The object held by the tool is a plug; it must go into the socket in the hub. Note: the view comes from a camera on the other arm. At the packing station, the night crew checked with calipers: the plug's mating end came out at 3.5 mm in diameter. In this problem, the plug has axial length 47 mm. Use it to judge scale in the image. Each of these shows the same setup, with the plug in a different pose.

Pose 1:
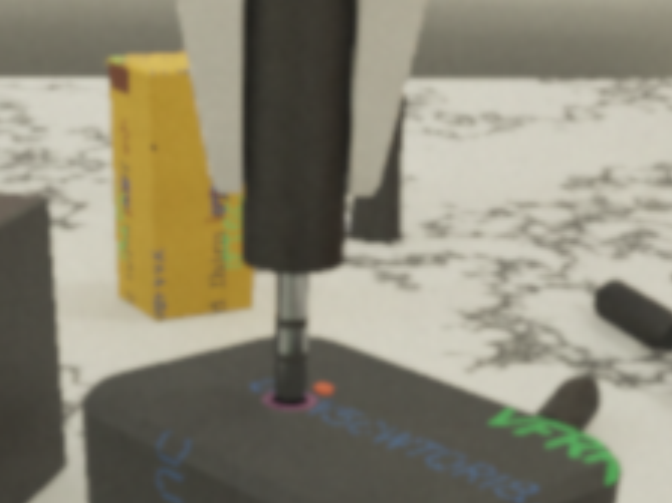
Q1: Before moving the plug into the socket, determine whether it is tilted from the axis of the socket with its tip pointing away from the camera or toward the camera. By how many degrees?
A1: 0 degrees

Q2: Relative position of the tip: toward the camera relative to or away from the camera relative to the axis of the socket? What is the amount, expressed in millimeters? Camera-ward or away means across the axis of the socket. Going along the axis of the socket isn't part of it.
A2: Away, 0.1 mm

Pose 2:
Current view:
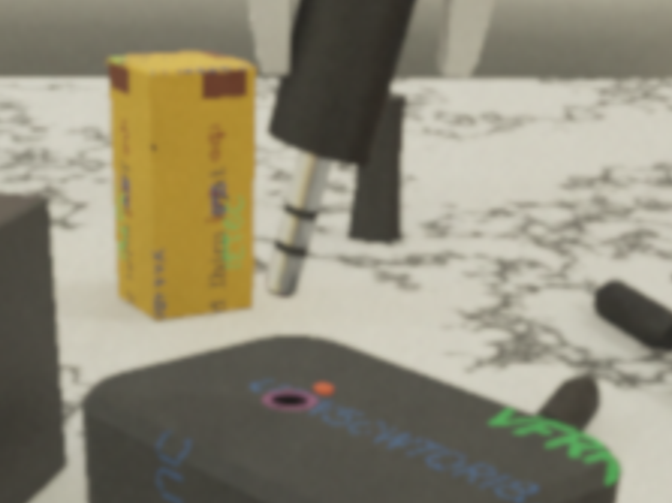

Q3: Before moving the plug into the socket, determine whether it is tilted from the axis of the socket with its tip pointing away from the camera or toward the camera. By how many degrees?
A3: Toward, 1 degree

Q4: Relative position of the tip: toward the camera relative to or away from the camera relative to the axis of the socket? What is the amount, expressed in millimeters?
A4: Toward, 0.6 mm

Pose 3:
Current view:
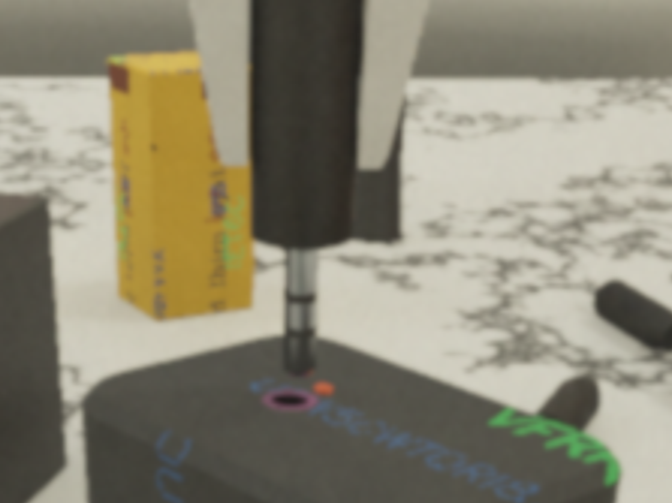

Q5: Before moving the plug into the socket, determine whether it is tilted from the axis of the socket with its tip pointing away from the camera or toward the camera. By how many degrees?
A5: Away, 3 degrees

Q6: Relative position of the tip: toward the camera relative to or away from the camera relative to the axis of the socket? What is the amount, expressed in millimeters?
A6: Away, 1.5 mm

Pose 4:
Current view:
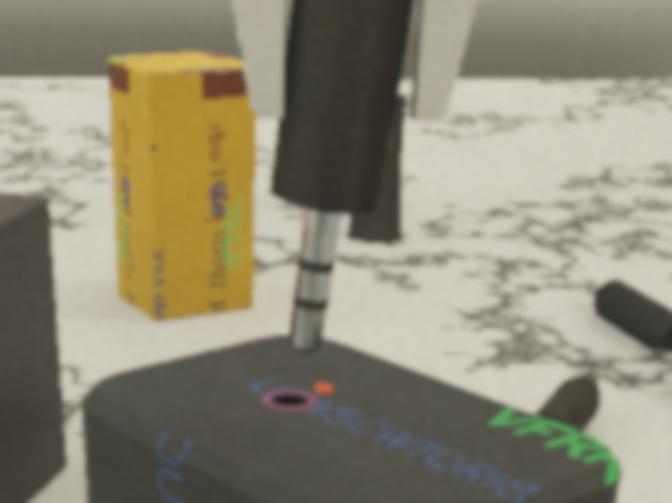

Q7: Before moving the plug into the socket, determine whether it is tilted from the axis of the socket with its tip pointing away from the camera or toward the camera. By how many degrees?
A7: Away, 2 degrees

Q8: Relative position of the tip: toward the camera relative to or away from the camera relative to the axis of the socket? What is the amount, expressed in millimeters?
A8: Toward, 8.1 mm

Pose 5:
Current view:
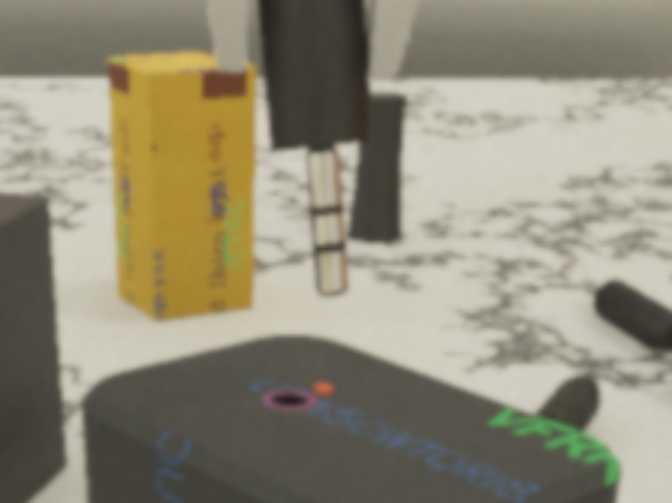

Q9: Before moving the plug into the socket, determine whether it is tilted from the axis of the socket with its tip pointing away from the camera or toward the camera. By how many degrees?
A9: Toward, 10 degrees

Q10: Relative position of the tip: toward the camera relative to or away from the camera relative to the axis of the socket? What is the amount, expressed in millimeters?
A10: Away, 4.4 mm

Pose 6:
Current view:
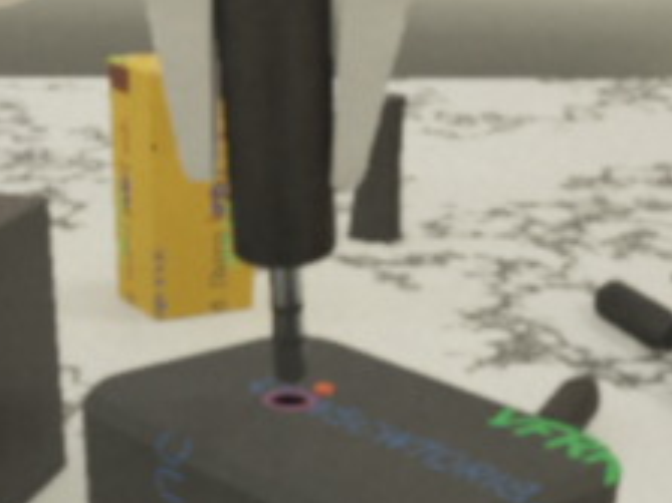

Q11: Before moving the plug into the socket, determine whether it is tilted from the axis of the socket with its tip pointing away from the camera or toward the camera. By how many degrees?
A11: Away, 10 degrees

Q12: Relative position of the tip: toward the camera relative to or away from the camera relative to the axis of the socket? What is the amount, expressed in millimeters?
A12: Away, 0.1 mm

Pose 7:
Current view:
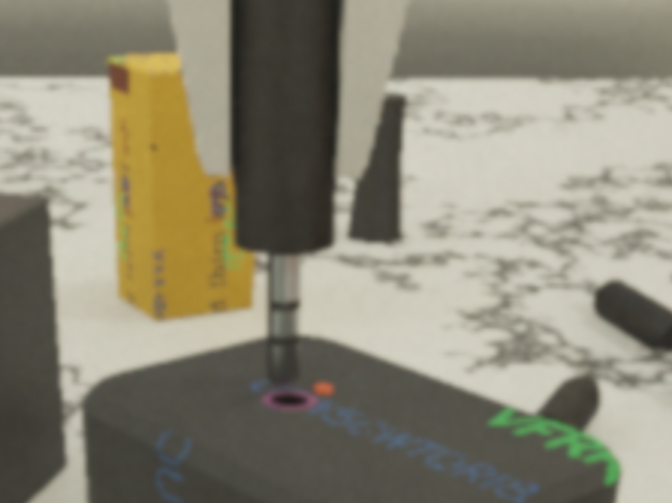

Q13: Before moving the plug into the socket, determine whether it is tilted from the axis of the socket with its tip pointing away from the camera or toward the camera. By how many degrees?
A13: Toward, 1 degree

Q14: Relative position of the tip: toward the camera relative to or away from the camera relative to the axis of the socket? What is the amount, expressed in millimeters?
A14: Away, 3.2 mm

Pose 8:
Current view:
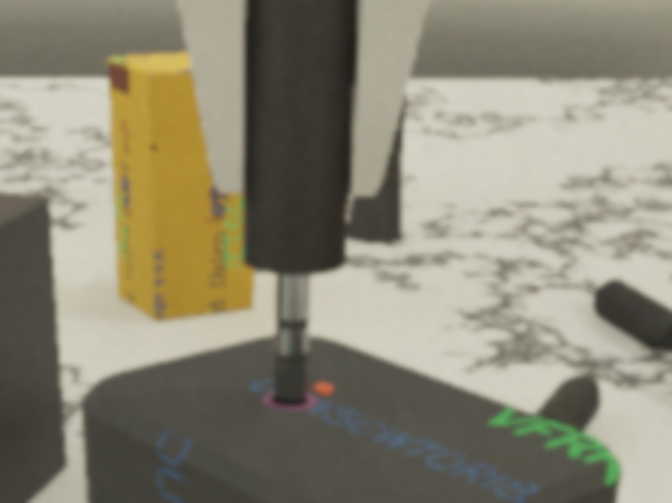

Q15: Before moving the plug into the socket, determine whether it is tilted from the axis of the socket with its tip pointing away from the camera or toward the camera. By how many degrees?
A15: 0 degrees

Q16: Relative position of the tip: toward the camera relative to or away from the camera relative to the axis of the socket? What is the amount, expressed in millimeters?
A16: 0.0 mm
